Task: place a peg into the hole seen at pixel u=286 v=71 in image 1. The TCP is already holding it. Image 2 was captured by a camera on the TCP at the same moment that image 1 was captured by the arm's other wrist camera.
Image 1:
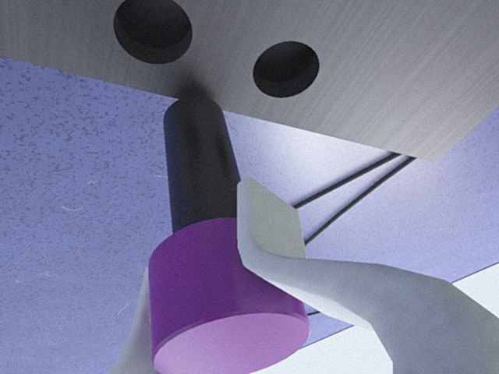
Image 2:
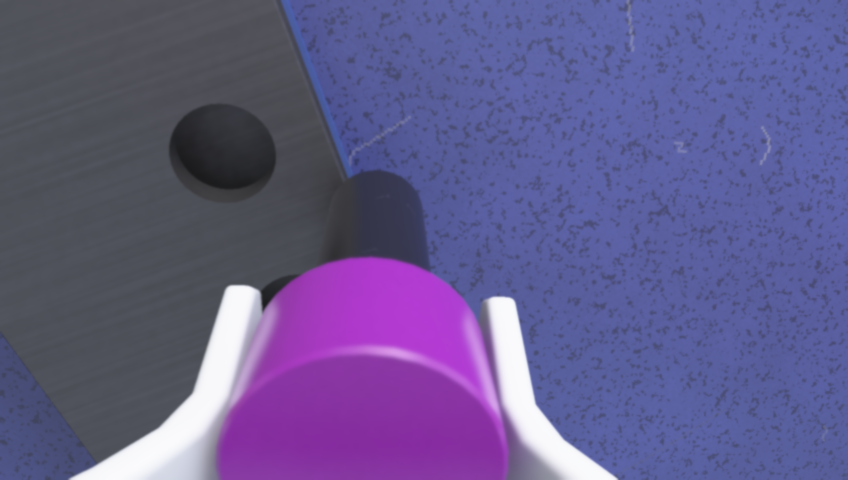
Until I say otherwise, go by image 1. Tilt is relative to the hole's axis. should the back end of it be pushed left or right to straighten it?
left
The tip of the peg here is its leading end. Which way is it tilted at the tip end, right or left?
left
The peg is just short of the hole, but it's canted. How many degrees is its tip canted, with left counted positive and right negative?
+6°
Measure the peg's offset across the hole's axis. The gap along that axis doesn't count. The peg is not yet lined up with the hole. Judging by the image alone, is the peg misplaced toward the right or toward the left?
Toward the left
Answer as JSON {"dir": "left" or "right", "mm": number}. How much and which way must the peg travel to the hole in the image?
{"dir": "right", "mm": 28}
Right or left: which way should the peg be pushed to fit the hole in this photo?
It should be pushed to the right.
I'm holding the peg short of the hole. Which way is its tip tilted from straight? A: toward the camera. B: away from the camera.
B
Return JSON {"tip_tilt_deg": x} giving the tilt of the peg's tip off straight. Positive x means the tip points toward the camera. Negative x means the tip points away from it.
{"tip_tilt_deg": -5}
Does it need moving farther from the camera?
No.
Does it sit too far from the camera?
Yes.
